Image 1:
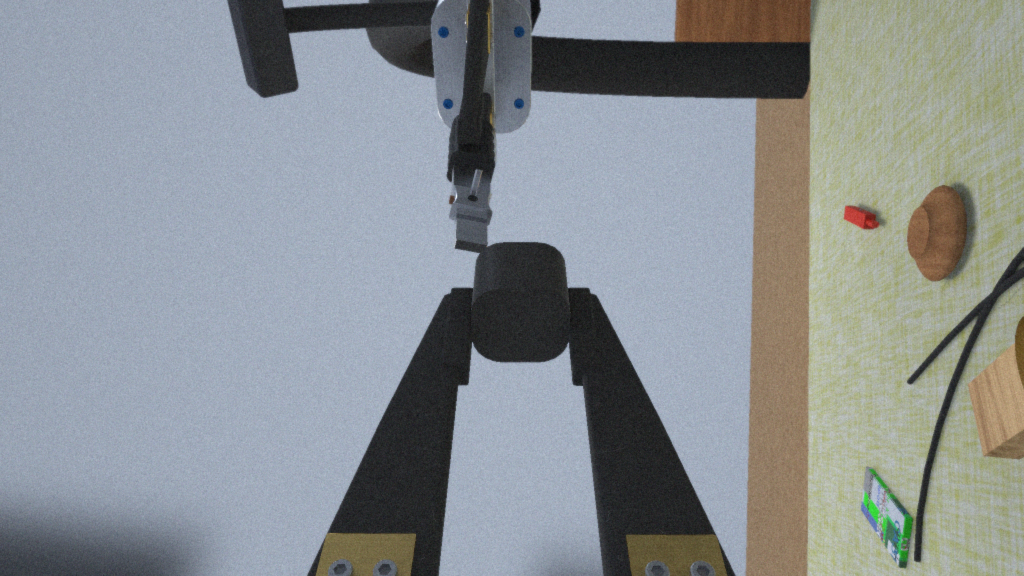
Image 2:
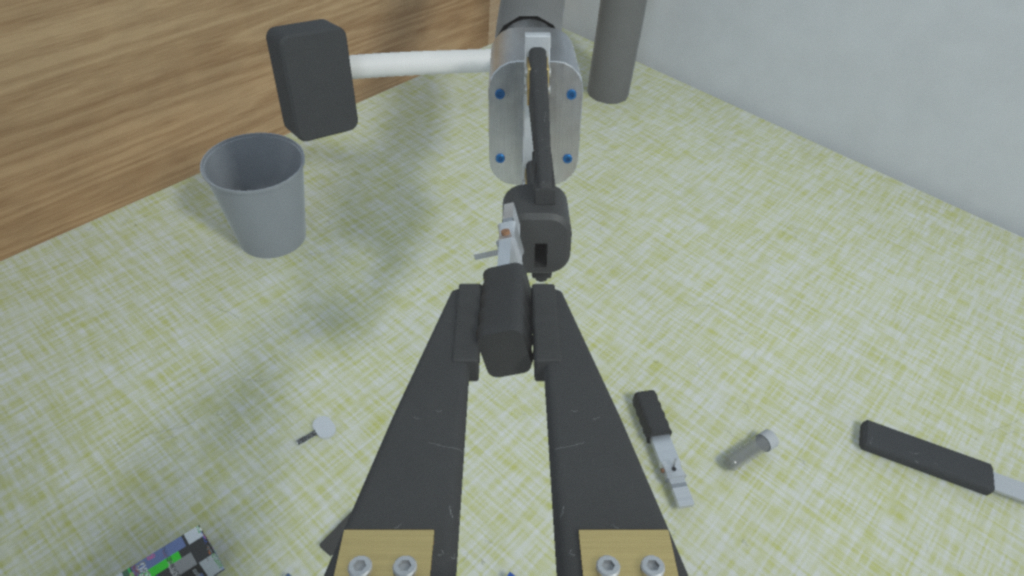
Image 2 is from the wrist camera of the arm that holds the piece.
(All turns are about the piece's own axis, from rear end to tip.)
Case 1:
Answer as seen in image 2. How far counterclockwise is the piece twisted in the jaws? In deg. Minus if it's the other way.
15
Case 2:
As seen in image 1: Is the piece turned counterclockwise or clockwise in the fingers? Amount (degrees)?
15° clockwise
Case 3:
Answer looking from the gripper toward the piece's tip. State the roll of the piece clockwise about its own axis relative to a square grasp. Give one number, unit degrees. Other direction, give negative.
-15
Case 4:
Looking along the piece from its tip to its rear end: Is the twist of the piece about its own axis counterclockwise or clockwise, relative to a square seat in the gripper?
clockwise
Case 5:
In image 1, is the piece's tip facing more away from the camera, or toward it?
toward
